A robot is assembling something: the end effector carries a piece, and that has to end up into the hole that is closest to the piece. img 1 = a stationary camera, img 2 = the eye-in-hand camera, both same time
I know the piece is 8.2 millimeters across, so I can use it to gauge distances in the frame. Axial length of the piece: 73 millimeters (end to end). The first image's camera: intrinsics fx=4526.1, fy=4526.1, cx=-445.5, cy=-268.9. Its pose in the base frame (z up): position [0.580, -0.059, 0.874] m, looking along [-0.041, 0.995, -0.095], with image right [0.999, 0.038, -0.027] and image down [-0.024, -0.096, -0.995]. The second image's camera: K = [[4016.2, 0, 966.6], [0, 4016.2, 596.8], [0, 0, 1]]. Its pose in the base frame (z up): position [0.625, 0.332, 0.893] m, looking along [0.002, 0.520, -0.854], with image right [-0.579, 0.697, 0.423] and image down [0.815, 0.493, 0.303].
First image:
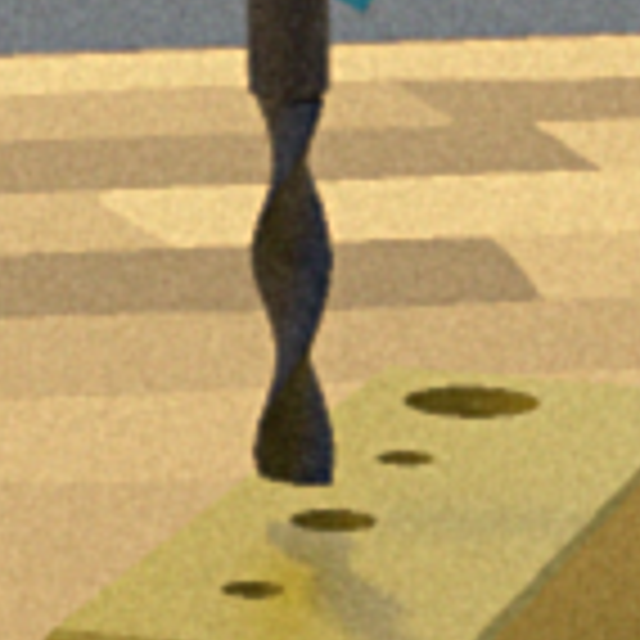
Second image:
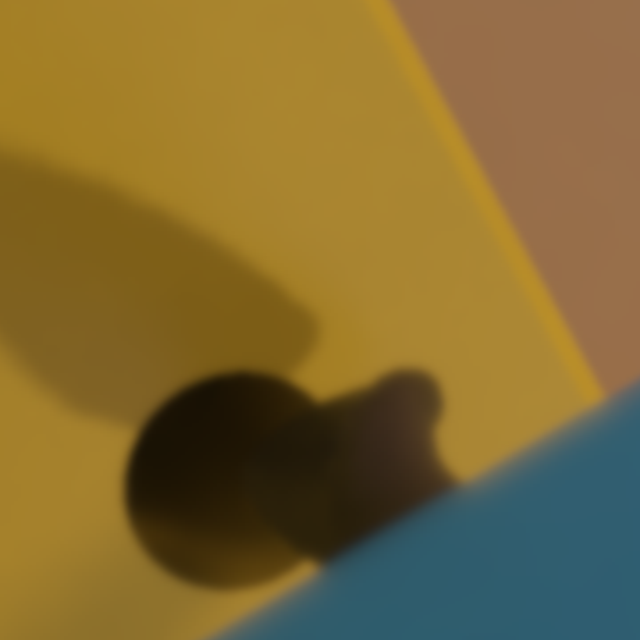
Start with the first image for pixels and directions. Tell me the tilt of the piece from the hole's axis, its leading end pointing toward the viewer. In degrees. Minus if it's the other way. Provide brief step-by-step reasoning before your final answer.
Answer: If it were straight, the piece would be seen about 75° from end-on
It's seen about 69° from end-on
Its back end leans 75 - 69 = 6° toward the viewer, so its leading end points away from the viewer
Answer: -6
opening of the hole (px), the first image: (333, 520)
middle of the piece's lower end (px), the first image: (294, 478)
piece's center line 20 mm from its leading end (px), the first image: (291, 289)
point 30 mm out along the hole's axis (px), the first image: (329, 227)
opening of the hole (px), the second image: (236, 481)
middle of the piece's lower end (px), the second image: (343, 443)
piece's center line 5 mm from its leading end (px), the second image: (373, 471)
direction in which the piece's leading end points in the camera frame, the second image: [-0.36, -0.24, 0.90]
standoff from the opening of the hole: 4.1 mm
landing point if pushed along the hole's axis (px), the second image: (312, 414)
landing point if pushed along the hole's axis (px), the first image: (294, 518)
